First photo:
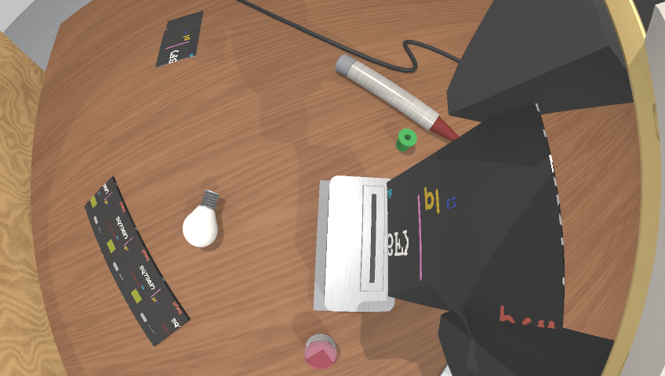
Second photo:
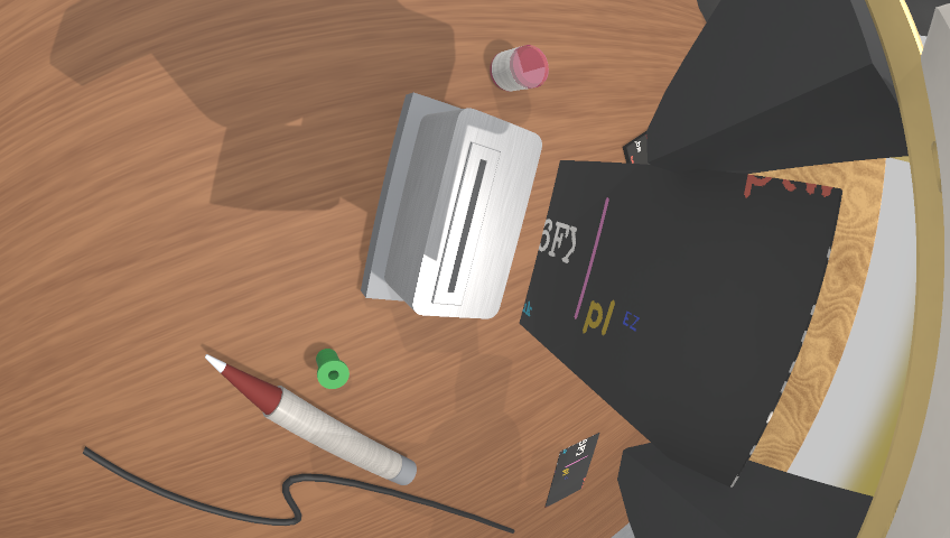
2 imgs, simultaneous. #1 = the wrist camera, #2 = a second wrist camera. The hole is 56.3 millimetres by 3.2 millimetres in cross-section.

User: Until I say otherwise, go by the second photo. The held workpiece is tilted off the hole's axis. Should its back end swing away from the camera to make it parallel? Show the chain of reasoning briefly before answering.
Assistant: If it were straight, the held workpiece would be seen about 42° from end-on
It's seen about 30° from end-on
Its back end leans 42 - 30 = 12° toward the camera, so its tip points away from the camera
Answer: yes

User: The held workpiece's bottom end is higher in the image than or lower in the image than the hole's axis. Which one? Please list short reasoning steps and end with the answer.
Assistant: Tip at [540, 243], hole at [466, 227]
Gap along the axis ≈ 44.5 mm
Pushed straight in, it lands at [471, 218]
Its miss has a component of 9.4 px up in the image
Scale that way ≈ 2.46 px/mm
Offset = 9.4 / 2.46 = 3.8 mm
Answer: higher

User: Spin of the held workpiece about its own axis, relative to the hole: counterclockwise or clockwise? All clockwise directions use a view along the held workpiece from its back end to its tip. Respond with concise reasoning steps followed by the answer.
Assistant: Across its tip, its midline runs from [521, 319] to [559, 164]
Matched to the hole, that would run from [519, 319] to [561, 165]
So it's rolled about 2° counterclockwise
Answer: counterclockwise
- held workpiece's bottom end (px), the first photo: [388, 238]
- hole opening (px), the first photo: [373, 237]
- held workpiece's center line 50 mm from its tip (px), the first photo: [458, 225]
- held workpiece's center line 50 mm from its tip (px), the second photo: [649, 292]
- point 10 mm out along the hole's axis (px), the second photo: [479, 232]
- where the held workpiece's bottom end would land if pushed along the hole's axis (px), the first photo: [371, 243]
